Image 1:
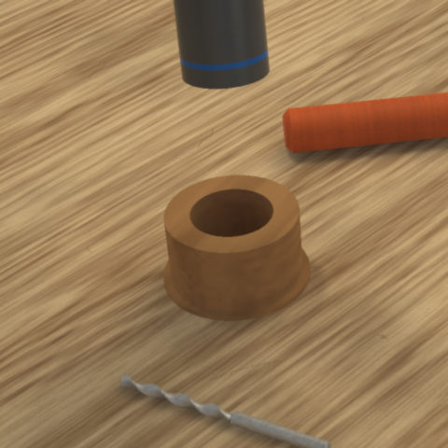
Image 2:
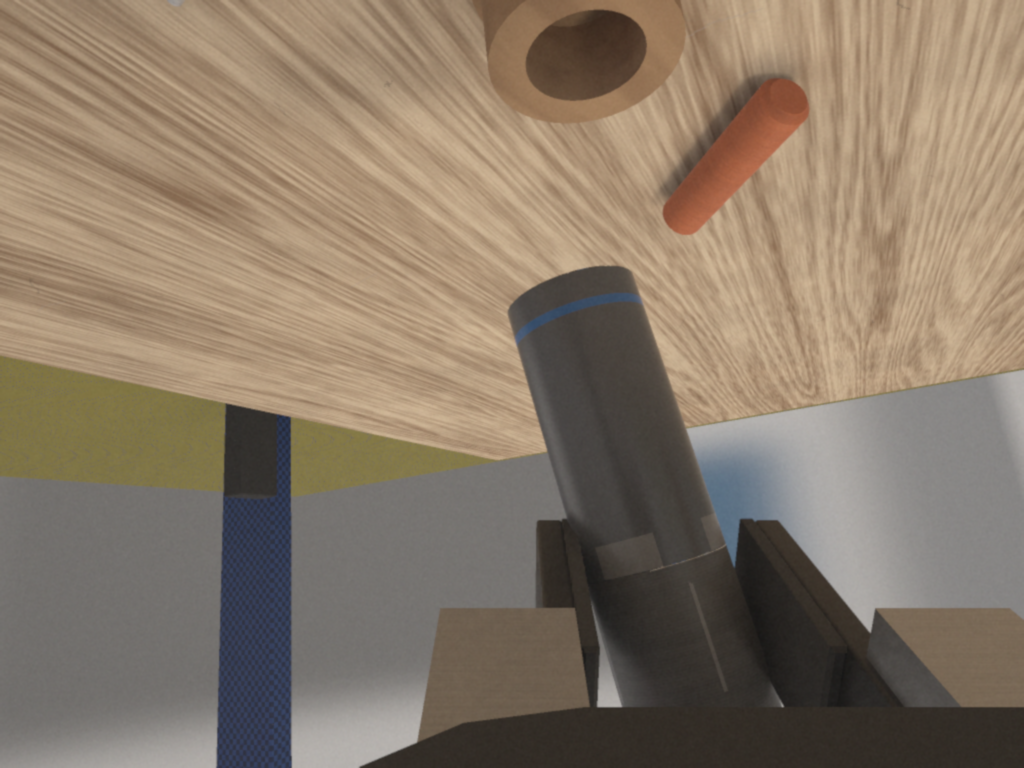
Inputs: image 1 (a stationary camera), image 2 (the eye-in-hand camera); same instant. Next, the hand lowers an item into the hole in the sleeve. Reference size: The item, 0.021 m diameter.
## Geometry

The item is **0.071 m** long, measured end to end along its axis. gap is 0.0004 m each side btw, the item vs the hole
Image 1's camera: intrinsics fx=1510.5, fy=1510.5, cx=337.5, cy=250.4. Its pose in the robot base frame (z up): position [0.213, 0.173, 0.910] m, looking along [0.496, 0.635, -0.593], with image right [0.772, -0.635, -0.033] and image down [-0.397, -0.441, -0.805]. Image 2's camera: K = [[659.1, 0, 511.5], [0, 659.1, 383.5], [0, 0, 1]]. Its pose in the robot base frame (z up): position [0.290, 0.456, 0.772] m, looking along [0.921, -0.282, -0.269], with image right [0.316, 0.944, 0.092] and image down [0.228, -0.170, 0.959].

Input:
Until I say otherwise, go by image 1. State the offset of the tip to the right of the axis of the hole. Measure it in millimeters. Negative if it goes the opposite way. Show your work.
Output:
Tip at [226, 74], hole at [231, 212]
Gap along the axis ≈ 45.5 mm
Pushed straight in, it lands at [239, 229]
Its miss has a component of 6.4 px to the right
Scale that way ≈ 3.88 px/mm
Offset = 6.4 / 3.88 = 1.6 mm
Answer: 1.6
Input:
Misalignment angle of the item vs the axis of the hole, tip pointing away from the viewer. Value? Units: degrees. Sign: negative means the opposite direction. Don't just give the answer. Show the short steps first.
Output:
If it were straight, the item would be seen about 61° from end-on
It's seen about 71° from end-on
Its tail end leans 71 - 61 = 10° away from the viewer, so its tip points toward the viewer
Answer: -10
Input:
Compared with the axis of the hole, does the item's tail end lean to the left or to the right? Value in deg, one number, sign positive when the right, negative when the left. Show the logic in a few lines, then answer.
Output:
Tip at [226, 74]
10 mm back along its center line: [221, 34]
If it were straight, that would be at [222, 37]
The difference has a component of 0.6 px to the left
At about 4.26 px/mm, that's 0.6 / 4.26 = 0.1 mm
Its tail end leans asin(0.1 / 10) = 1° that way, so its tip points to the right
Answer: -1
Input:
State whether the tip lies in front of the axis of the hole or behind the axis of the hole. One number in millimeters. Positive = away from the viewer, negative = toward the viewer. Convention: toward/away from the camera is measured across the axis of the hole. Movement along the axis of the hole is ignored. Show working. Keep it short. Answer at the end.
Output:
Image 1: tip at [226, 74], hole at [231, 212]
Image 2: tip at [569, 294], hole at [585, 59]
Let g be the gap along the axis, d the offset away from image 1's camera, and s the offset to the right in image 1
s ≈ 1.7 mm
In image 1 it looks 32.8 mm out along the axis: 0.82 g + 0.57 d = 32.8
In image 2 it looks -8.0 mm across the axis (right is positive): 0.89 d - 0.46 s = -8.0
Solving: g = 45.6 mm, d = -8.1 mm
Answer: -8.1
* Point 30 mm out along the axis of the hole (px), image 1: [222, 113]
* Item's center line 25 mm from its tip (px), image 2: [616, 443]
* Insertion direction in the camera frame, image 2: [-0.09, -0.96, 0.27]
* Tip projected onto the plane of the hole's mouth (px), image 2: [540, 60]
